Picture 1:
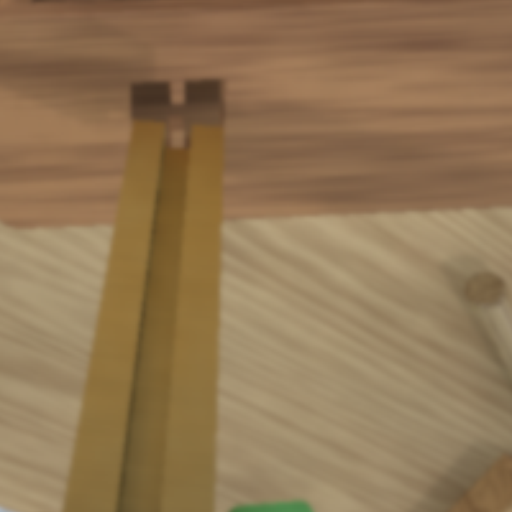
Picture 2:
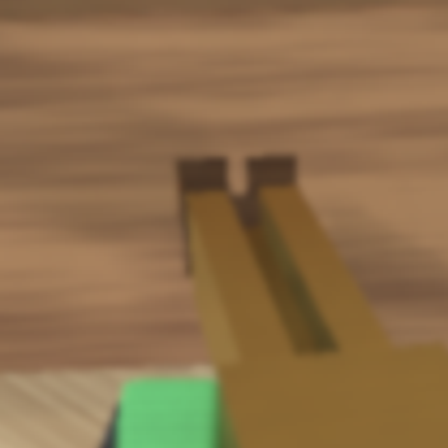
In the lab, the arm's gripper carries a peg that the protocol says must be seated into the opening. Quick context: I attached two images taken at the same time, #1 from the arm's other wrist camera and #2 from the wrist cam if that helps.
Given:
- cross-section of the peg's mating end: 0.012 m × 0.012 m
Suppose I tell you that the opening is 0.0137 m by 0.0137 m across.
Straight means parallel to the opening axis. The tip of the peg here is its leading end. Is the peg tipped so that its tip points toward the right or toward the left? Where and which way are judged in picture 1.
Its tip points toward the right.

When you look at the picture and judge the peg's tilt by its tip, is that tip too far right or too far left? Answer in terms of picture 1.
The tip is too far right.

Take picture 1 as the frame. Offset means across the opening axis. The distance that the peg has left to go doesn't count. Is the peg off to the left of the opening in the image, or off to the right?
It's off to the left.
